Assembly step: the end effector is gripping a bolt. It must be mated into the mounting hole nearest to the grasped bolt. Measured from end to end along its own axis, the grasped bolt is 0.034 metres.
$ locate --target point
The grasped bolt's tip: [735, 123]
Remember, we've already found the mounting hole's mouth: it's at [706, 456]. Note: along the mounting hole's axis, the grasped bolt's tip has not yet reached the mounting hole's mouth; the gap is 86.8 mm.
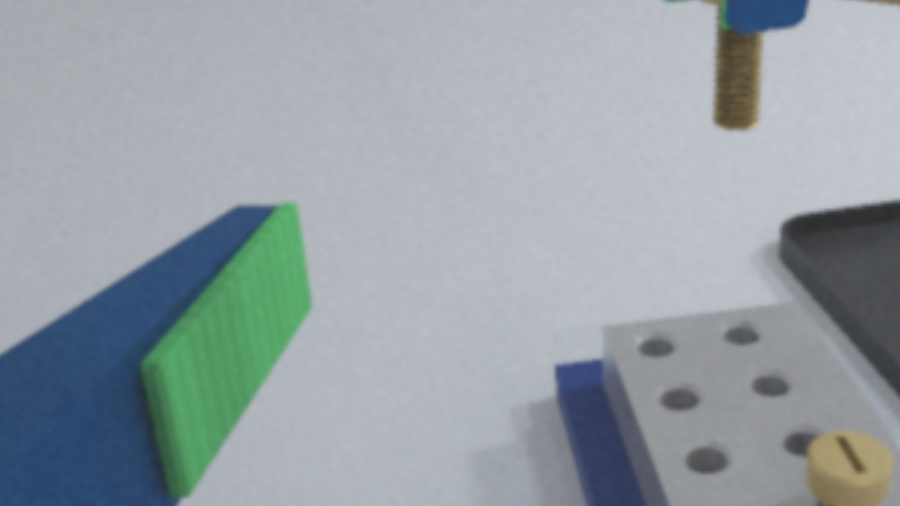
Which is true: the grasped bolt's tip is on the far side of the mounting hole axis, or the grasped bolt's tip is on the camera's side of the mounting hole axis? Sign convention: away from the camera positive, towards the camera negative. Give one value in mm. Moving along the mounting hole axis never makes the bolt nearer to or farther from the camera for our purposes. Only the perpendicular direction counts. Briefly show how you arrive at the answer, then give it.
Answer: Lower end at [735, 123], mounting hole at [706, 456]
Gap along the axis ≈ 86.8 mm
Pushed straight in, it lands at [722, 456]
Its miss has a component of 1.3 px away from the camera
Scale that way ≈ 2.64 px/mm
Offset = 1.3 / 2.64 = 0.5 mm
Answer: 0.5

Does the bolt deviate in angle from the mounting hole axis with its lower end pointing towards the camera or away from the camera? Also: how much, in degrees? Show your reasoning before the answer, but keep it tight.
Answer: If it were straight, the bolt would be seen about 69° from end-on
It's seen about 69° from end-on
Its top leans 69 - 69 = 0°
Answer: 0°

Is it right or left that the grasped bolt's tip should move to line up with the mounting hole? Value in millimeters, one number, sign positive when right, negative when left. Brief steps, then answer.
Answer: Lower end at [735, 123], mounting hole at [706, 456]
Gap along the axis ≈ 86.8 mm
Pushed straight in, it lands at [722, 456]
Its miss has a component of 15.9 px right
Scale that way ≈ 4.11 px/mm
Offset = 15.9 / 4.11 = 3.9 mm
Answer: -3.9

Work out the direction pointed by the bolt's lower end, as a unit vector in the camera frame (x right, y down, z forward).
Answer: [-0.01, 0.88, 0.47]

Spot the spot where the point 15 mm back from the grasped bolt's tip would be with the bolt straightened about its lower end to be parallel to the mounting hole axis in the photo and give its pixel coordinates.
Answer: [738, 52]
